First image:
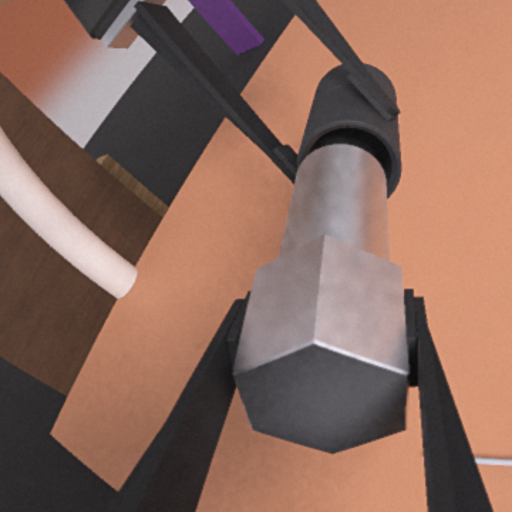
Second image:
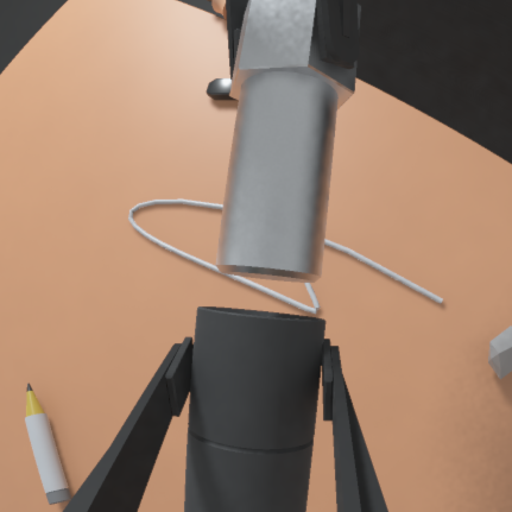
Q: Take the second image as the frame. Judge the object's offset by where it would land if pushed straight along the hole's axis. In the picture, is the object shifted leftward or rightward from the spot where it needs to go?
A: It's shifted rightward.

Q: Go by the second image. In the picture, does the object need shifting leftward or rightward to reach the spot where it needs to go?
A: It needs shifting leftward.

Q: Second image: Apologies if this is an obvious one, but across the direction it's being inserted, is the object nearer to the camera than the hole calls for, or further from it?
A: nearer

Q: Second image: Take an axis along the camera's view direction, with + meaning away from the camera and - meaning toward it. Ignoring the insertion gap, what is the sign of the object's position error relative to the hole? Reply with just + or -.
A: -
